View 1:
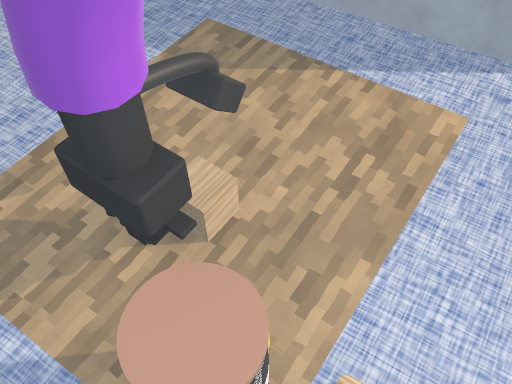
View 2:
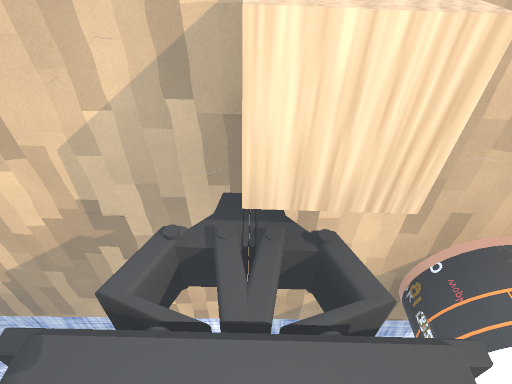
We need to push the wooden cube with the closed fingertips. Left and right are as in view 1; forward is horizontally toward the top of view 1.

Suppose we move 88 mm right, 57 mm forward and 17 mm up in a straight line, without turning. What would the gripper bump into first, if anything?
The wooden cube
